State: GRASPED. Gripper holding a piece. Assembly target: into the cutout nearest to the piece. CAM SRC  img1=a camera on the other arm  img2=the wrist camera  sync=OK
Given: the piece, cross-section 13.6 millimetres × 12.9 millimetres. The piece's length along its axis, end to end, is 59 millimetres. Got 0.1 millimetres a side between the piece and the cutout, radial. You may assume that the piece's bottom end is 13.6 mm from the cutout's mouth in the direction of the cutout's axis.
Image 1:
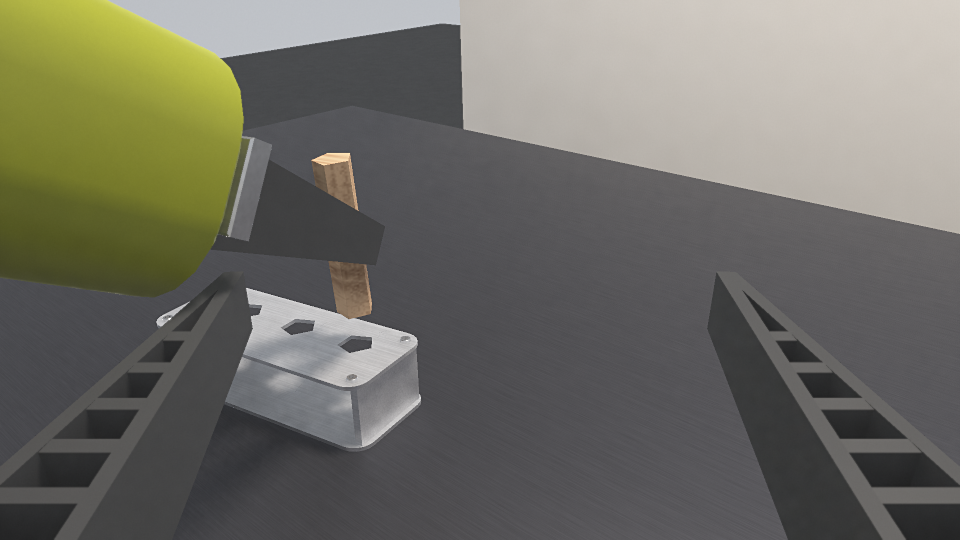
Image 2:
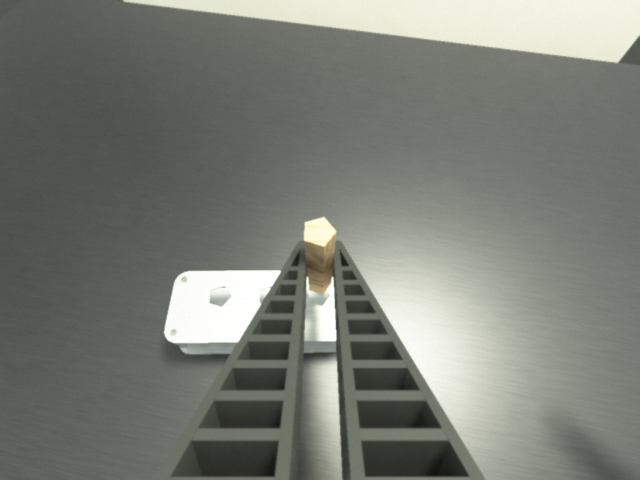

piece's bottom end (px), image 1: (356, 310)
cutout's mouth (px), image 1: (356, 343)
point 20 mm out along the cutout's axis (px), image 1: (351, 296)
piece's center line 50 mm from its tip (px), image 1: (336, 184)
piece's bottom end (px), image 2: (319, 283)
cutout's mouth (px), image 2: (318, 295)
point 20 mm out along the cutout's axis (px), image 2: (319, 281)
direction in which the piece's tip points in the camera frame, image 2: [0.00, 0.47, 0.88]
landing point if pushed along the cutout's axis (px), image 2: (318, 292)
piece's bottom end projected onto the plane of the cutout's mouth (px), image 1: (359, 341)
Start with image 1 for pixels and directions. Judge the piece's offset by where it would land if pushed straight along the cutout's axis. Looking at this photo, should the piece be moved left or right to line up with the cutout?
It should be moved left.
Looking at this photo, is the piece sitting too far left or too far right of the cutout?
It's sitting too far right.
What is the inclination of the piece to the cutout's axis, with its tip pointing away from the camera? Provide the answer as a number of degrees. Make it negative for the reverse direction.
2
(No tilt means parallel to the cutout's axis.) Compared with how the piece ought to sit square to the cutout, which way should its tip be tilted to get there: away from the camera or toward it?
Toward it
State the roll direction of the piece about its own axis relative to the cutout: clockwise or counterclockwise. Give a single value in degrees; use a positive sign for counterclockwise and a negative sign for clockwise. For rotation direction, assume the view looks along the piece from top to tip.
-1
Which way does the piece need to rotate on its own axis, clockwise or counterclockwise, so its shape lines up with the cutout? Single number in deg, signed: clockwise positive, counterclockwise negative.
-1
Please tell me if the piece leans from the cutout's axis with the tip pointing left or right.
right
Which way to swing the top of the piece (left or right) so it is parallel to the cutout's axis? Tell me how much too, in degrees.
right, 3°
